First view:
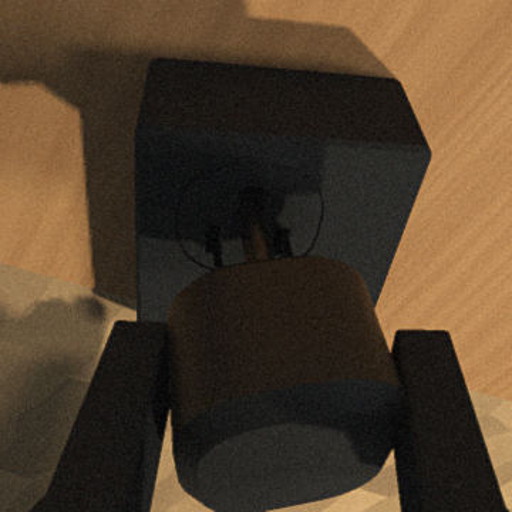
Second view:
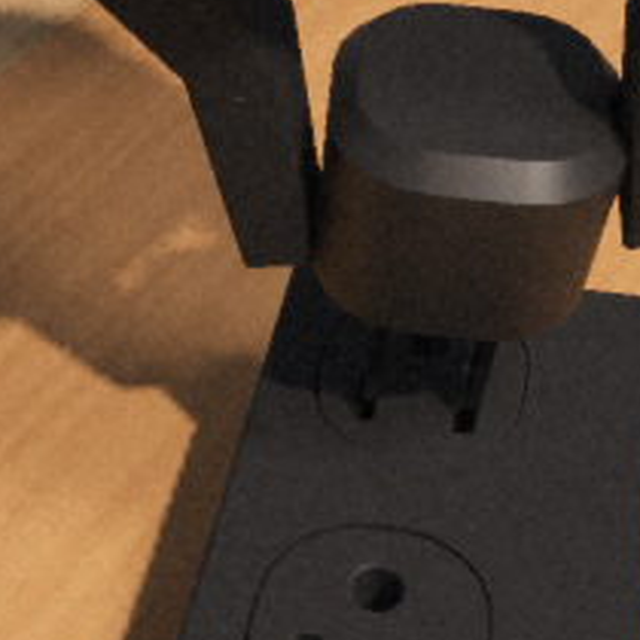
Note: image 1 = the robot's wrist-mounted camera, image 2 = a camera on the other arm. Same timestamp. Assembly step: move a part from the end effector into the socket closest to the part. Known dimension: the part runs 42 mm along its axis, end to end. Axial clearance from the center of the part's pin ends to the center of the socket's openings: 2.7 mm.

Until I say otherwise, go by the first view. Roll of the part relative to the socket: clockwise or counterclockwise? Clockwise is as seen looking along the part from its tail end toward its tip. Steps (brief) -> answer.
Across its tip, its midline runs from [211, 237] to [288, 228]
Matched to the socket, that would run from [211, 234] to [288, 231]
So it's rolled about 7° counterclockwise
So: Counterclockwise

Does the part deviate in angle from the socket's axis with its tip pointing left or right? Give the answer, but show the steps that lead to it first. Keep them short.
Tip at [250, 233]
30 mm back along its center line: [279, 382]
If it were straight, that would be at [257, 382]
The difference has a component of 22.4 px right
At about 6.94 px/mm, that's 22.4 / 6.94 = 3.2 mm
Its tail end leans asin(3.2 / 30) = 6° that way, so its tip points left
So: Left

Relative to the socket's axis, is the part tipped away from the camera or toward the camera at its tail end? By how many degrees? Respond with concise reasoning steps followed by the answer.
If it were straight, the part would be seen about 46° from end-on
It's seen about 47° from end-on
Its tail end leans 47 - 46 = 1° away from the camera, so its tip points toward the camera
So: Away, 1 degree
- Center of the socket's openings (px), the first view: [249, 223]
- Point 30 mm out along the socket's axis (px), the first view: [256, 366]
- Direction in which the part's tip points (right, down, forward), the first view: [-0.19, -0.63, 0.75]
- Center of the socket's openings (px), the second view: [421, 372]
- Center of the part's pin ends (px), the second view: [423, 357]
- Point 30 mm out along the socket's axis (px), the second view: [431, 188]
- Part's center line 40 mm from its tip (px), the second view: [479, 96]
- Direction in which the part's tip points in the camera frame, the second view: [-0.05, 0.59, 0.81]
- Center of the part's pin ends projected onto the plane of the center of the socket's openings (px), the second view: [422, 372]
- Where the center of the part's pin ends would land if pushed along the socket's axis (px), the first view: [250, 222]
